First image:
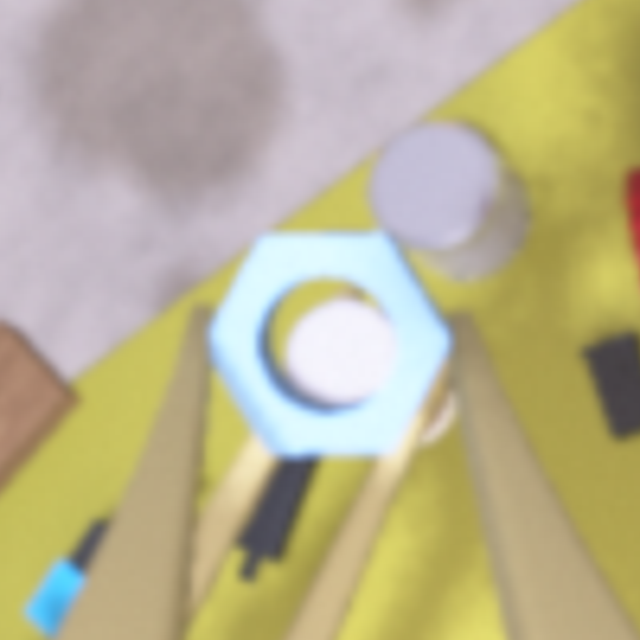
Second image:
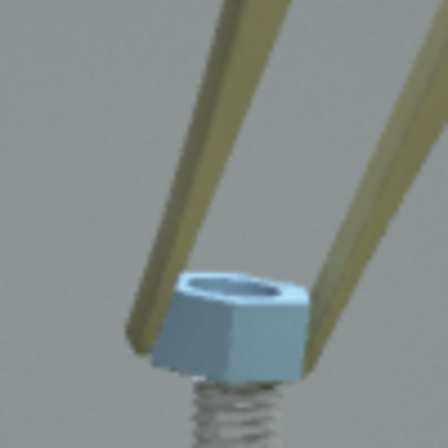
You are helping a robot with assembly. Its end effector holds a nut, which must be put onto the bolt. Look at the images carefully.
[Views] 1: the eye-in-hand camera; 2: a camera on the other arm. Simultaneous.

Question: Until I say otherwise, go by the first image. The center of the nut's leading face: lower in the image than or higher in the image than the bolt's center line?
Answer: Higher
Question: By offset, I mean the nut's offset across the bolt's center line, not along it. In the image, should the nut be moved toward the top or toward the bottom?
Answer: Bottom
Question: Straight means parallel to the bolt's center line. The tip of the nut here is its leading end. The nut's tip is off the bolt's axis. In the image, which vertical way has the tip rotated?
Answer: Up
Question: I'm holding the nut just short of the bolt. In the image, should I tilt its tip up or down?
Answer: Down
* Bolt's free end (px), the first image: (344, 361)
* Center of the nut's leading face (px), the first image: (337, 336)
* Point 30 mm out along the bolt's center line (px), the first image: (295, 338)
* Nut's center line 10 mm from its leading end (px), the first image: (326, 343)
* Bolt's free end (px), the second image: (236, 377)
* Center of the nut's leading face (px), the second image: (224, 364)
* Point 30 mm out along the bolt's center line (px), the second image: (239, 144)
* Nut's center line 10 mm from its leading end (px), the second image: (232, 288)
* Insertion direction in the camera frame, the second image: [-0.01, 1.00, 0.08]
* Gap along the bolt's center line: 0.0016 m
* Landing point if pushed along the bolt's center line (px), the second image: (224, 375)
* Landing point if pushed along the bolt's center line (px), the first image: (339, 337)
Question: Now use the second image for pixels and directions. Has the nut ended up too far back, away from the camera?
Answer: Yes
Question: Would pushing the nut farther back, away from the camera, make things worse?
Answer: Yes
